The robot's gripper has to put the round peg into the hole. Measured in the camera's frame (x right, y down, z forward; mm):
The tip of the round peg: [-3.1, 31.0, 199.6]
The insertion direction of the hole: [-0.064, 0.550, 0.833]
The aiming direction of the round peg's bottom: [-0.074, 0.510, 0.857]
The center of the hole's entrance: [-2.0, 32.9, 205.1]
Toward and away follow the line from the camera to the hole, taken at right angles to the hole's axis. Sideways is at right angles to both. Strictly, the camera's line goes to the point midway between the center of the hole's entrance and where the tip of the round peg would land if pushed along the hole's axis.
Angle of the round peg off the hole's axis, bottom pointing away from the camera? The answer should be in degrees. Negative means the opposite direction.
3
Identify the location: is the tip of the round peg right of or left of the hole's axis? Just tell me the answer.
left
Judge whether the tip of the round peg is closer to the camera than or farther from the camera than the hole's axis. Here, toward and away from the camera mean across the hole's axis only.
closer
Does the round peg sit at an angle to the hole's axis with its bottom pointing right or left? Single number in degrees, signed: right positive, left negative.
-1
